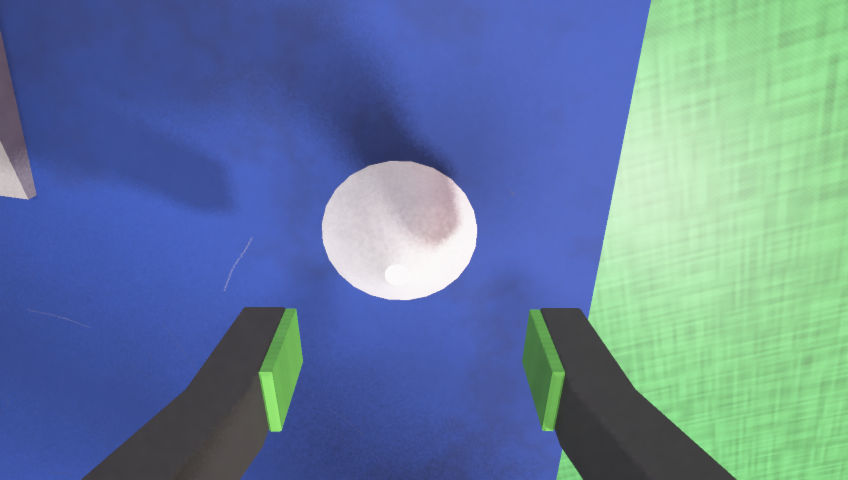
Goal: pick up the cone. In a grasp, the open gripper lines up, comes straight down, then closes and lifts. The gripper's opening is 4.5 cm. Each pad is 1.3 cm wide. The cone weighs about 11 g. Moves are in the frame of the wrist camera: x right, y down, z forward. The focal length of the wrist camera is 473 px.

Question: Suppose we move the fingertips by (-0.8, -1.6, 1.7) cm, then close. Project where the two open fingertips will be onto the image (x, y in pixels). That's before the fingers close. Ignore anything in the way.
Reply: (283, 252) and (474, 253)

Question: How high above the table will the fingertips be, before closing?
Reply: 2.1 cm

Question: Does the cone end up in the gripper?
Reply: No.

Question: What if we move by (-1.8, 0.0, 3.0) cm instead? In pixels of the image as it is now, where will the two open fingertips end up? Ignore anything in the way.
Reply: (260, 311) and (431, 312)

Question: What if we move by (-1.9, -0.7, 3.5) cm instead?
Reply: (266, 282) and (430, 283)

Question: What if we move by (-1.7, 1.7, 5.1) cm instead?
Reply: (287, 356) and (434, 357)

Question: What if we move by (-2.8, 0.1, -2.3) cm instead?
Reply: (70, 369) and (370, 369)

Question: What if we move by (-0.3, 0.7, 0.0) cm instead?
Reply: (286, 369) and (511, 369)

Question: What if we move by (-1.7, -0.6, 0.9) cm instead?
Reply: (233, 298) and (438, 299)
